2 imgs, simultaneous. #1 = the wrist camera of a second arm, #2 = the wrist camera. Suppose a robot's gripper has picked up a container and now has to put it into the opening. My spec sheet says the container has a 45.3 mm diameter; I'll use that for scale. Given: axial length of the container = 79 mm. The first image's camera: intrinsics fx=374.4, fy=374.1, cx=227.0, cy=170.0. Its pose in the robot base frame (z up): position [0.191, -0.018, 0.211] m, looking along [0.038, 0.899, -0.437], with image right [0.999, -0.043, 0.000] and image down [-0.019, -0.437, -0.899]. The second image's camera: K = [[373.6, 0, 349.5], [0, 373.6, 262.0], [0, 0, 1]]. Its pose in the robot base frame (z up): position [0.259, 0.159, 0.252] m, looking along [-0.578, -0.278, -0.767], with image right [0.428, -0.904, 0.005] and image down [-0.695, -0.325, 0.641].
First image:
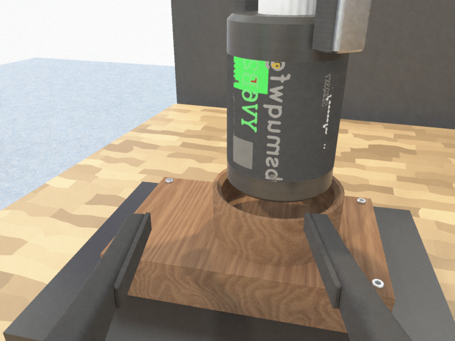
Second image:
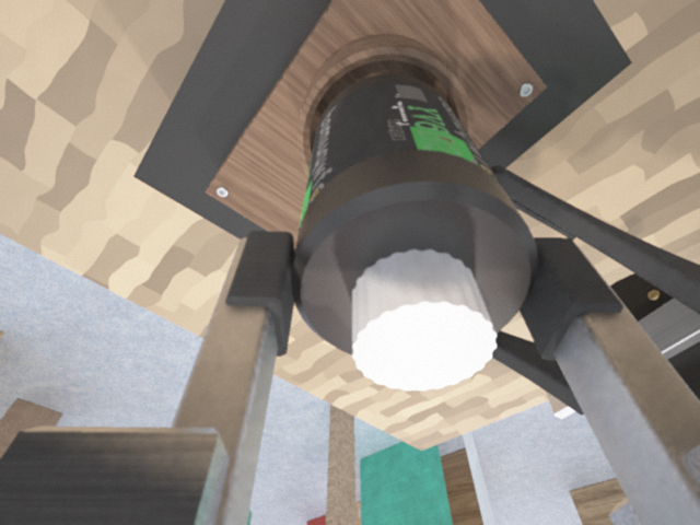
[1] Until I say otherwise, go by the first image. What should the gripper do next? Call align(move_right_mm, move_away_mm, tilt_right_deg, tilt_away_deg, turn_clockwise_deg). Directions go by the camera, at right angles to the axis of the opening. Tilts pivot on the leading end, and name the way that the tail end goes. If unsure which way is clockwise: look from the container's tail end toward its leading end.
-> align(-0.2, -0.4, 0, 0, 0)

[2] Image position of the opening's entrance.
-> (277, 185)

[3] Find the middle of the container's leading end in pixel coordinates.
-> (278, 178)

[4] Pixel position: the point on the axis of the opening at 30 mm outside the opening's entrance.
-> (281, 120)

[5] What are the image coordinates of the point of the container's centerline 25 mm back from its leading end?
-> (281, 124)

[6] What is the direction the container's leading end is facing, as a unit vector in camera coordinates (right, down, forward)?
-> [0.00, 0.90, 0.44]

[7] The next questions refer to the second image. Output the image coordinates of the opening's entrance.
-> (384, 145)

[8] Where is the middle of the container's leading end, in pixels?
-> (385, 148)

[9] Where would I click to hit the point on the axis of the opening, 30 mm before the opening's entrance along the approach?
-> (393, 190)

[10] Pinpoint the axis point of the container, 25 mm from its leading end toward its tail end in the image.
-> (392, 186)

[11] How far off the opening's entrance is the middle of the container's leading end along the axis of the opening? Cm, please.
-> 0.32 cm

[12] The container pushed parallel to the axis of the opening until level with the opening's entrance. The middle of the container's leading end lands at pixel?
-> (384, 144)

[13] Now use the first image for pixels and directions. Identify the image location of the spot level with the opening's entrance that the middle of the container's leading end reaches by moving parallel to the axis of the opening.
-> (277, 184)
